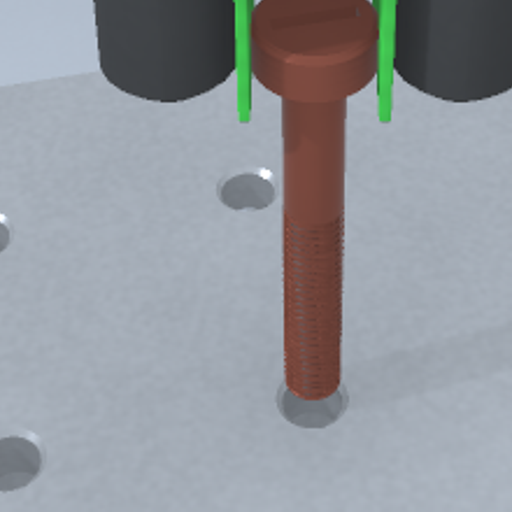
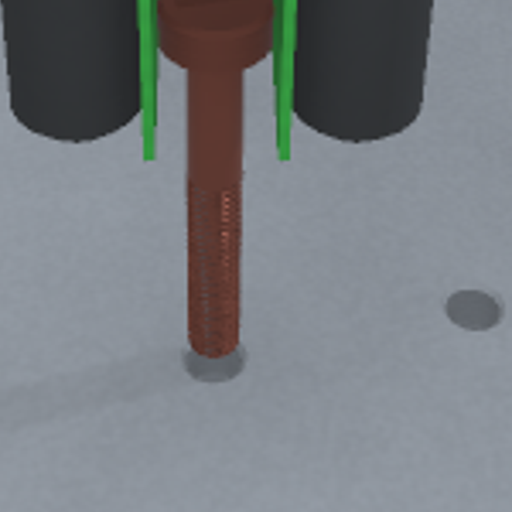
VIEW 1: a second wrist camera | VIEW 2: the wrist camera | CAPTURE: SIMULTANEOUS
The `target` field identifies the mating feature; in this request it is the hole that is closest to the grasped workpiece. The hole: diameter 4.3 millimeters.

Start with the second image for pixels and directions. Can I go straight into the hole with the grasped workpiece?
Yes. It's lined up and straight, so guide it straight in.
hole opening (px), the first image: [312, 398]
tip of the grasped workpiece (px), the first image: [312, 378]
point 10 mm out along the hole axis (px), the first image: [313, 302]
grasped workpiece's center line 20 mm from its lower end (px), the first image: [313, 171]
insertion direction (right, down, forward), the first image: [0.00, 0.80, 0.60]
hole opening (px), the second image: [213, 356]
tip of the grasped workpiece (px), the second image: [213, 339]
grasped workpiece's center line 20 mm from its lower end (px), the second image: [214, 142]
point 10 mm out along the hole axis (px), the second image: [214, 265]
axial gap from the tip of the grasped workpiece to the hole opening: 2.1 mm
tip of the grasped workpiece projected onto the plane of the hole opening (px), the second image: [213, 357]
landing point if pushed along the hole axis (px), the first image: [312, 397]
